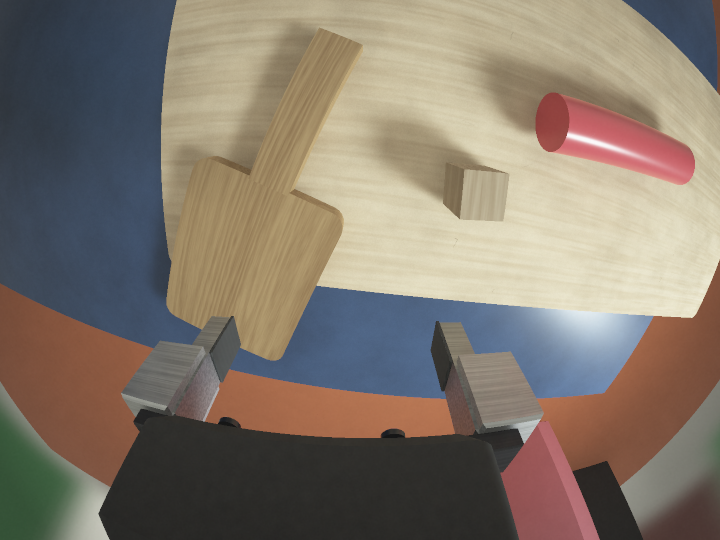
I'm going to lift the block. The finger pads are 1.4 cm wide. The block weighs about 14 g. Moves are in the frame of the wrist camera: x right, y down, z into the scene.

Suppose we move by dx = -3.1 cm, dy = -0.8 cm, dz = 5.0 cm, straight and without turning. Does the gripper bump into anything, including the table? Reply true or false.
false

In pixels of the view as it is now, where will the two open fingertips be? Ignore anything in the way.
[222, 297] and [353, 301]

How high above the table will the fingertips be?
4.2 cm

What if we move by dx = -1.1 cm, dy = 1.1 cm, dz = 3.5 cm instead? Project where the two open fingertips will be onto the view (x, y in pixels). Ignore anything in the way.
[245, 338] and [394, 343]

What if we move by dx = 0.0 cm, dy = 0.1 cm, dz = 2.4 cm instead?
[257, 322] and [420, 326]

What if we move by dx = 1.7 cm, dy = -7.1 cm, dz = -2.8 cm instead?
[259, 118] and [498, 126]

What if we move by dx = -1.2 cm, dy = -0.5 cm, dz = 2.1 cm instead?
[231, 309] and [395, 315]
